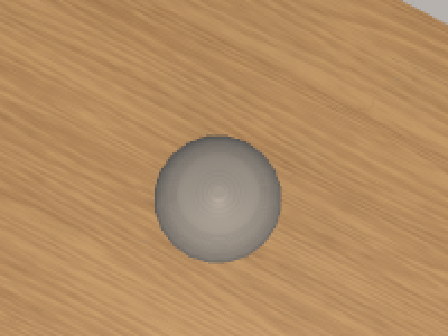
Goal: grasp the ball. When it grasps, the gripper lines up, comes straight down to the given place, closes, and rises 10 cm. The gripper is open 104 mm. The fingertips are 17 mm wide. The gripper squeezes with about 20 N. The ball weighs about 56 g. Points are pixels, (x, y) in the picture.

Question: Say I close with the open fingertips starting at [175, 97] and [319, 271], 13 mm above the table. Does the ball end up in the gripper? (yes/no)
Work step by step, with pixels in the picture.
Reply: Way in: clear.
The fingers overlap it by 42 mm from their tips.
Width at the pads: 53 mm
Once gripped, the pads press on it about 15° from head-on.
Weight: about 56 g
Center of mass: [217, 199], 17 mm horizontally from the middle of where it's gripped
The pads can hold that.
Answer: yes
